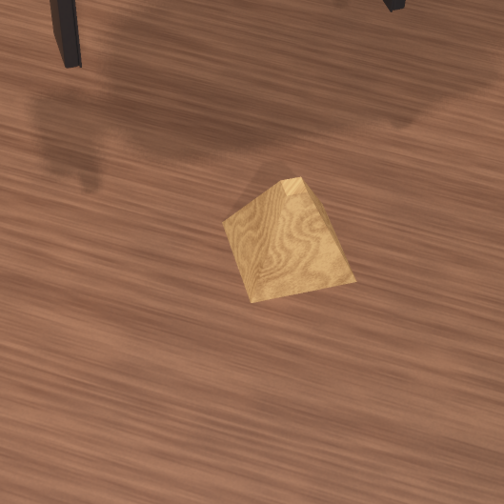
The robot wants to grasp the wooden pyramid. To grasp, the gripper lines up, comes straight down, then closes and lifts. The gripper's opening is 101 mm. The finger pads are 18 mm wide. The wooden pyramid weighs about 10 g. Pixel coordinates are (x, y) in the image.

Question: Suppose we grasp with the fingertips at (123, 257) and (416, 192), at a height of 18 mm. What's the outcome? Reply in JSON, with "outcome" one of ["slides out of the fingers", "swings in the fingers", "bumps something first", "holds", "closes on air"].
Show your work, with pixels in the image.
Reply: Way in: clear.
The fingers overlap it by 14 mm from their tips.
Width at the pads: 19 mm
Once gripped, the pads press on it about 25° from head-on.
Weight: about 10 g
Center of mass: (289, 232), 1 mm horizontally from the middle of where it's gripped
The pads can hold that.
Answer: {"outcome": "holds"}
